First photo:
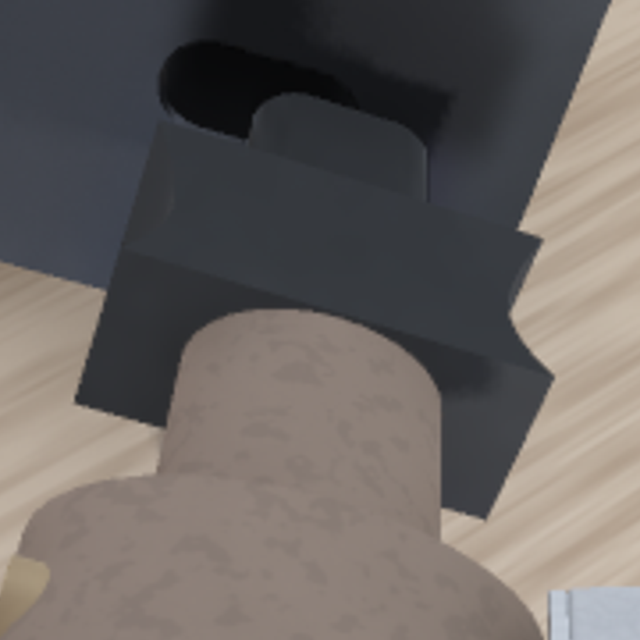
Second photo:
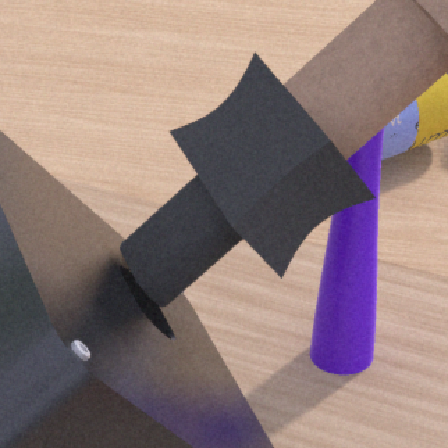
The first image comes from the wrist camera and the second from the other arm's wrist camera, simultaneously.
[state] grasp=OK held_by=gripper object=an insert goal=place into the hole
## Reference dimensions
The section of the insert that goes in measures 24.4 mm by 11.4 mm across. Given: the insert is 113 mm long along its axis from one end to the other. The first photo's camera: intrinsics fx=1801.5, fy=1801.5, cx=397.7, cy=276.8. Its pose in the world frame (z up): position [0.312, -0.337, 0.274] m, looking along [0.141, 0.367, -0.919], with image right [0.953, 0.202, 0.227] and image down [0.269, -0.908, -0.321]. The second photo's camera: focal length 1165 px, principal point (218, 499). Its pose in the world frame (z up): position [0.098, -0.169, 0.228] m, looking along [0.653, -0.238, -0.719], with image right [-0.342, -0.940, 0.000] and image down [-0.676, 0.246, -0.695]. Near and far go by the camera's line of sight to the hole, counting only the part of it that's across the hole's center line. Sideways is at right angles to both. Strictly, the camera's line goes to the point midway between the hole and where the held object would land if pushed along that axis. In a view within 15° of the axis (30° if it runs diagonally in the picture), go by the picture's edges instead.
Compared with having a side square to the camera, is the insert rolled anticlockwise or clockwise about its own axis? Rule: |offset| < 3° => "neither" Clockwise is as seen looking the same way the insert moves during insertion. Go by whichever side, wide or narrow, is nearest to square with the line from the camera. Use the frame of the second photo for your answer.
anticlockwise

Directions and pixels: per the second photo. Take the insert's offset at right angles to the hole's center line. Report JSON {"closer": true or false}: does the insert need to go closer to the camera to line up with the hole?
{"closer": true}

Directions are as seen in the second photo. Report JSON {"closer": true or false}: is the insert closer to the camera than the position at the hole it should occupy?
{"closer": false}

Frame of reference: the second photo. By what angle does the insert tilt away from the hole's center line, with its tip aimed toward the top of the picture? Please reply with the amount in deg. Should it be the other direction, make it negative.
+1.0

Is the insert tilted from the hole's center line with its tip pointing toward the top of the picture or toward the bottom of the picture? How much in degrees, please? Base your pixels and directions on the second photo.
up, 1.0°
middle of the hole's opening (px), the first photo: (259, 102)
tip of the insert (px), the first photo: (340, 143)
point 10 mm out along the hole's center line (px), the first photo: (252, 137)
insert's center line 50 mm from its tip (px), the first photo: (315, 358)
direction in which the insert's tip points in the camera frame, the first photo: [0.03, -0.53, 0.84]
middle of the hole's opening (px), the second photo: (147, 302)
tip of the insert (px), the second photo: (140, 276)
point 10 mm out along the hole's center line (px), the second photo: (177, 275)
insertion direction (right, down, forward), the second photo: [-0.74, 0.62, 0.26]
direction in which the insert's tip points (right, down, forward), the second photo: [-0.75, 0.61, 0.24]
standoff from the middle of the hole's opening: 1 mm
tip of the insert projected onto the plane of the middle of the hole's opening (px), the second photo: (137, 279)
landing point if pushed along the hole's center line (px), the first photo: (340, 139)
